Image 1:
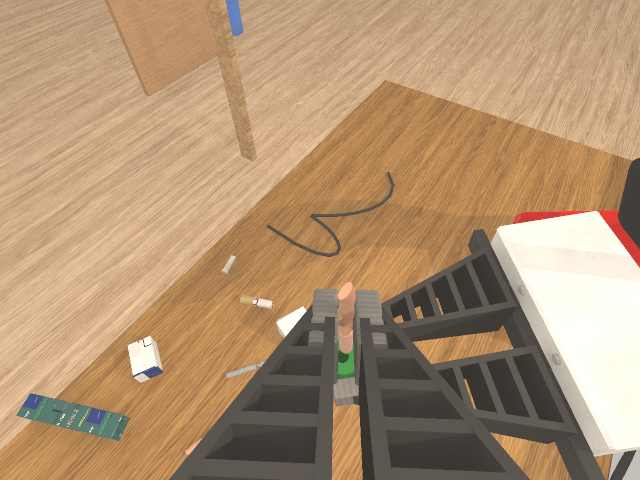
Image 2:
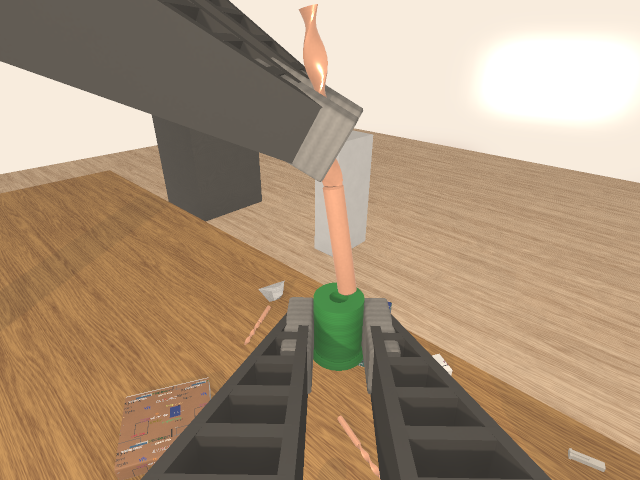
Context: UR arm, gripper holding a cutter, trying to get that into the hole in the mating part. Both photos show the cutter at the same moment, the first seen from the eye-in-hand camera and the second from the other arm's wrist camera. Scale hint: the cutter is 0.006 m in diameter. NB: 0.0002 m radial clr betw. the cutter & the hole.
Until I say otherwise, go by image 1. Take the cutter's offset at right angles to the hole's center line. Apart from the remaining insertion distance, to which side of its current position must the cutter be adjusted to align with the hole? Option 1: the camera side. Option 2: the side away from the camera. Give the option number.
1

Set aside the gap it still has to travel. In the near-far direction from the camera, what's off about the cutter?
It's too far from the camera.

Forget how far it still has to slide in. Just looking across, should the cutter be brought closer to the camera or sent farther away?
closer

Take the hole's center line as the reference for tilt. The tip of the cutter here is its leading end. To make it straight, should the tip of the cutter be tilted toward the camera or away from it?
The tip should be tilted 9° toward the camera.

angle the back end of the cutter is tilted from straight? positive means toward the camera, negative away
+9°

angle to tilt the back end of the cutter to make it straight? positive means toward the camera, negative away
-9°

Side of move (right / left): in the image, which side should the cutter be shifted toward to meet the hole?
Left
